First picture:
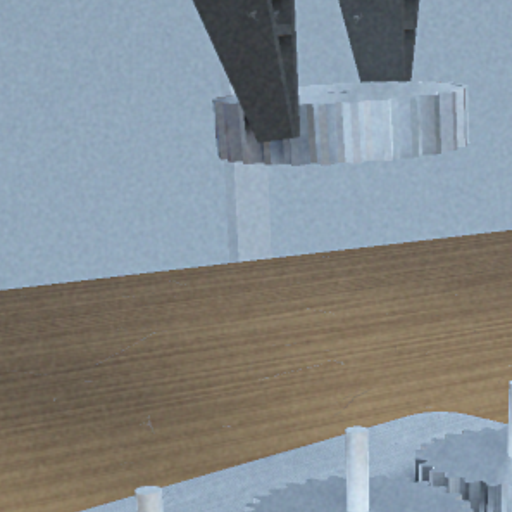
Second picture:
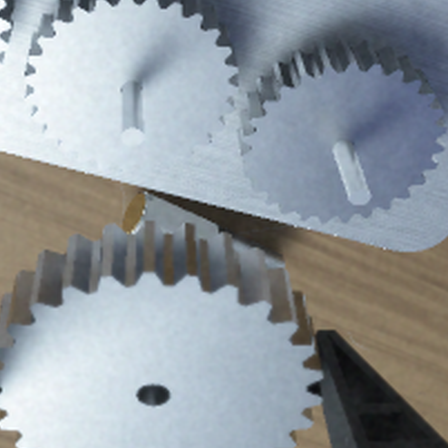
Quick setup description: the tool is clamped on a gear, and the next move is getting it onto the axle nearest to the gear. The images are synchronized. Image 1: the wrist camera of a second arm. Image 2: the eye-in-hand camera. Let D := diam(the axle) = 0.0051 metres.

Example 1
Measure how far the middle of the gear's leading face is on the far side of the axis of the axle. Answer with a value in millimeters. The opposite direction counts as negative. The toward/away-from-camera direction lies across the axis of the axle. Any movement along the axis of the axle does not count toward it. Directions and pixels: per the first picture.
+4

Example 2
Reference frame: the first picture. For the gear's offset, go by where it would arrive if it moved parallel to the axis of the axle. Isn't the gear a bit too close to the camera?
No

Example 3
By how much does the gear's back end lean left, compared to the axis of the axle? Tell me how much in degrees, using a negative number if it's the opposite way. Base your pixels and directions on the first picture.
+3

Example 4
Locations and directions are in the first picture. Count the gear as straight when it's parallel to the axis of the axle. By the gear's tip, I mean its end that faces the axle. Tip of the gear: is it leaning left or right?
Right.

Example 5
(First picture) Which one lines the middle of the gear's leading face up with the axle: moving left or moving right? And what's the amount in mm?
Right, 2 mm

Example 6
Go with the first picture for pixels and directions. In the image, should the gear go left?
No
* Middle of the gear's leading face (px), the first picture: (343, 148)
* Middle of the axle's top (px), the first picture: (356, 429)
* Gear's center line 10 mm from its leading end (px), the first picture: (340, 97)
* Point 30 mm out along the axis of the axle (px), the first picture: (354, 292)
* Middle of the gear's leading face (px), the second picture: (153, 339)
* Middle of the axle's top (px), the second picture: (132, 137)
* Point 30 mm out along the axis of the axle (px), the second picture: (134, 231)
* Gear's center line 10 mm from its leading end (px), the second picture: (153, 390)
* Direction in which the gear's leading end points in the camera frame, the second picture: [0.02, -0.54, 0.84]
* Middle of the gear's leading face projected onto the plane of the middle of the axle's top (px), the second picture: (144, 125)
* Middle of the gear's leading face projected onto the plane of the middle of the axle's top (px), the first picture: (349, 425)
